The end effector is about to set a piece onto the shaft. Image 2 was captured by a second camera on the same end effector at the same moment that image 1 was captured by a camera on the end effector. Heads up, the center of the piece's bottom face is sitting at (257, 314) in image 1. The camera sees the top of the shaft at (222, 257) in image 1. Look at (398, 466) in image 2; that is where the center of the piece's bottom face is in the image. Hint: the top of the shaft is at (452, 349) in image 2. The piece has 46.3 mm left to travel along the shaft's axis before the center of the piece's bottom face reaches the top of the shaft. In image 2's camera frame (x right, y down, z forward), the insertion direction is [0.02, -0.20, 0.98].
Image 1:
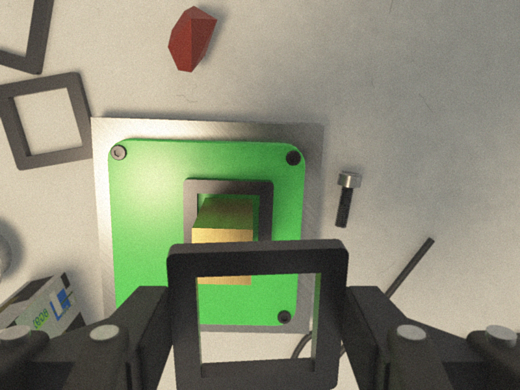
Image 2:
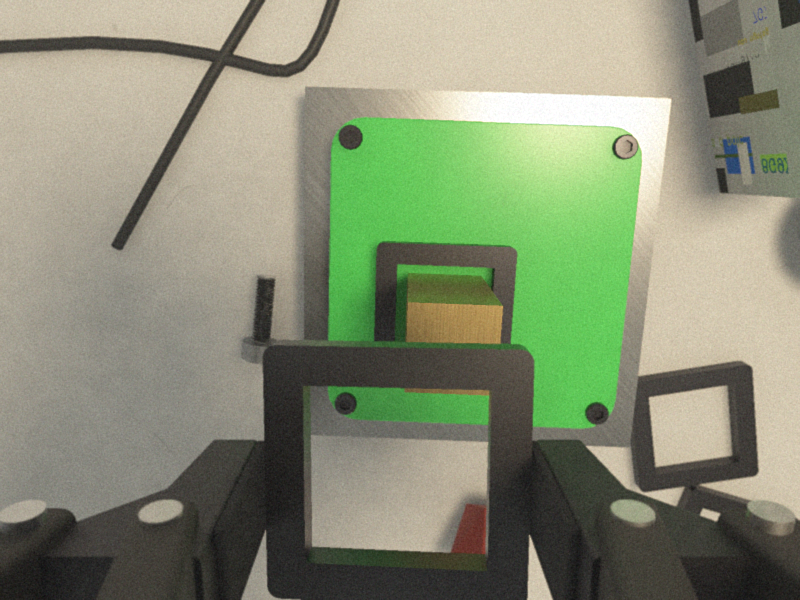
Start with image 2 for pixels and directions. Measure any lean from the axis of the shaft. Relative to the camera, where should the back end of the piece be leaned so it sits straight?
Away from the camera
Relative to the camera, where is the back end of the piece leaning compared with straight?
Toward the camera
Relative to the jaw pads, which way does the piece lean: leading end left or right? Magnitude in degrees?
4° right
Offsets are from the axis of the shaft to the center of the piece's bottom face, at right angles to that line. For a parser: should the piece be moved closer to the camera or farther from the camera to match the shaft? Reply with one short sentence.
It should be moved closer to the camera.
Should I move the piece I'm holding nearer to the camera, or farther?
I should move it nearer.
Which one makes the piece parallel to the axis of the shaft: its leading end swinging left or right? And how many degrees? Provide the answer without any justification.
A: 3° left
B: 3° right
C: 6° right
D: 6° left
A
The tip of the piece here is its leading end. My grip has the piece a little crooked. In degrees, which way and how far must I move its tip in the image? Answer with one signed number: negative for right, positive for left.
3°
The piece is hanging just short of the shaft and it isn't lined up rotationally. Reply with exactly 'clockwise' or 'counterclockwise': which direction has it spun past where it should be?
counterclockwise
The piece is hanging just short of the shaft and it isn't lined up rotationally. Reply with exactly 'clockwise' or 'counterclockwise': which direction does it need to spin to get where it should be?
clockwise
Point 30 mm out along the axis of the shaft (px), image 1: (214, 299)
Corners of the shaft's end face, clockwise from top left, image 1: (192, 228), (252, 229), (251, 285), (192, 283)
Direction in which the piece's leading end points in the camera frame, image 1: [-0.08, -0.34, 0.94]
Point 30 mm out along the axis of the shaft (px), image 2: (465, 397)
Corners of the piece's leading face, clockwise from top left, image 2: (271, 339), (530, 343), (523, 592), (275, 580)
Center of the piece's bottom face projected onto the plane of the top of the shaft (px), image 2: (401, 371)
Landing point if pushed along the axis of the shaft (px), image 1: (255, 243)
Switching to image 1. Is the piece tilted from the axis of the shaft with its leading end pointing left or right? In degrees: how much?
4° left
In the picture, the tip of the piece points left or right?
left
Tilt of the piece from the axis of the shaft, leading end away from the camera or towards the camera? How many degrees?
5° towards
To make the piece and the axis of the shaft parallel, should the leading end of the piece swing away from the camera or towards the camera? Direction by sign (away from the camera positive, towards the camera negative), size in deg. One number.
+5
